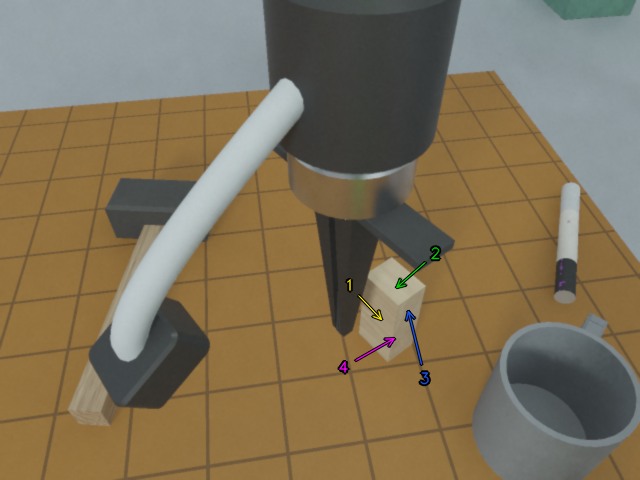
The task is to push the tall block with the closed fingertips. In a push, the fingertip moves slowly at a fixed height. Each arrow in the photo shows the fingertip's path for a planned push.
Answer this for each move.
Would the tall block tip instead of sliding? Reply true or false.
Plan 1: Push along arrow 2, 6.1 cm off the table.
true
